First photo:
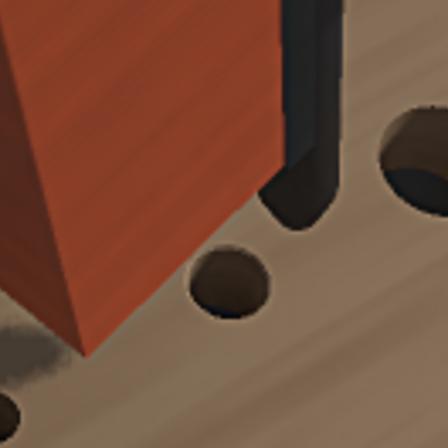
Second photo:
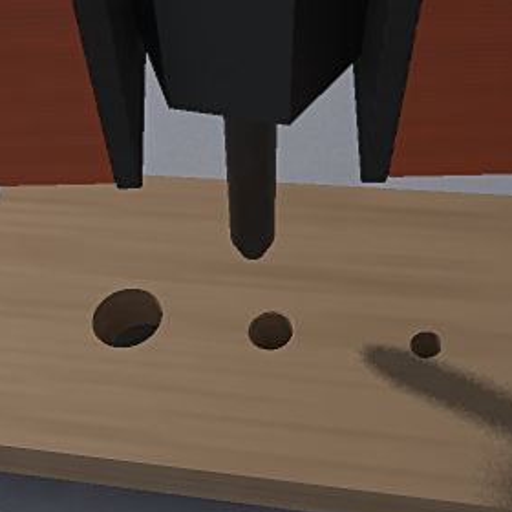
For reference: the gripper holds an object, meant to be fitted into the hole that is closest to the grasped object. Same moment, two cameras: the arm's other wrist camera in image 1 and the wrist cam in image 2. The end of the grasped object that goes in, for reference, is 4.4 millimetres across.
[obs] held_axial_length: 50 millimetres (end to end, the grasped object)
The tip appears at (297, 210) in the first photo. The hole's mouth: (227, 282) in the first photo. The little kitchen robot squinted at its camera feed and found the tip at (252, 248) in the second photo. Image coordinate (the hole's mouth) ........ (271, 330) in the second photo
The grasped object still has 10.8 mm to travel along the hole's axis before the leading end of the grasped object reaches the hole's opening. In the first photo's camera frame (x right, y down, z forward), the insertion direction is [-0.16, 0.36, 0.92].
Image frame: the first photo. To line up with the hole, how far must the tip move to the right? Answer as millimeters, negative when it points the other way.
-2.6

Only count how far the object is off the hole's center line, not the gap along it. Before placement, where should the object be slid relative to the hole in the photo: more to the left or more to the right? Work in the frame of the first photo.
It should be slid more to the left.

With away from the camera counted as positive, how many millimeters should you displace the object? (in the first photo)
0.7 mm

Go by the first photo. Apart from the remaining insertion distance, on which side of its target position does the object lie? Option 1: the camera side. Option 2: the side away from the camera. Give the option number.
1

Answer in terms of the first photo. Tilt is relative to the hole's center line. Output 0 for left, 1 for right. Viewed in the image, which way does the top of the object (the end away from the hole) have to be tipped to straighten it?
1

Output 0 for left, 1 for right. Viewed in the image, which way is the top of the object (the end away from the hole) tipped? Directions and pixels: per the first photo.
0
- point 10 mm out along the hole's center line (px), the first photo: (253, 192)
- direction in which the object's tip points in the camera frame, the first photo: [0.02, 0.36, 0.93]
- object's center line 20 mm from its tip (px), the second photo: (250, 118)
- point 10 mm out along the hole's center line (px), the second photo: (259, 274)
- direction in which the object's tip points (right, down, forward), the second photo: [0.02, 0.36, 0.93]
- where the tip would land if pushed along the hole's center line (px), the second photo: (266, 311)
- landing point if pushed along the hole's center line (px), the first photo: (266, 305)

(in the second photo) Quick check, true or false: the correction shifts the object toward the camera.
True
